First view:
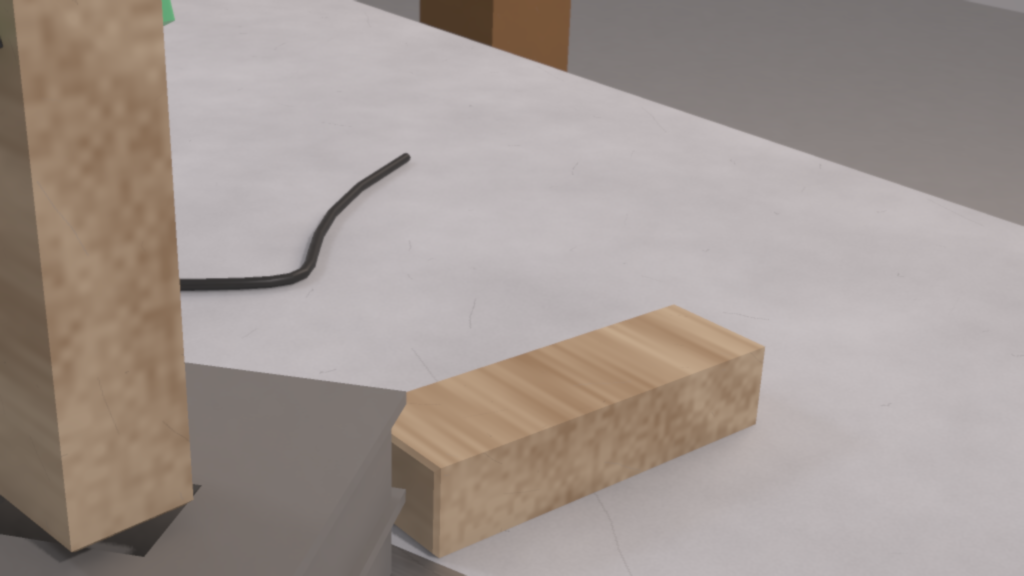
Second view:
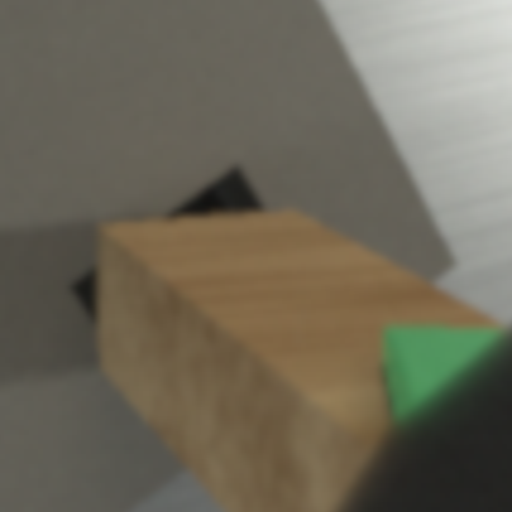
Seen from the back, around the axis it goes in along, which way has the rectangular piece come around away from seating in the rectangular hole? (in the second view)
Clockwise
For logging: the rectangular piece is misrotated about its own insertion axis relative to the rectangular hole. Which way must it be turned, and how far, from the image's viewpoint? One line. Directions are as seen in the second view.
counterclockwise 32 degrees
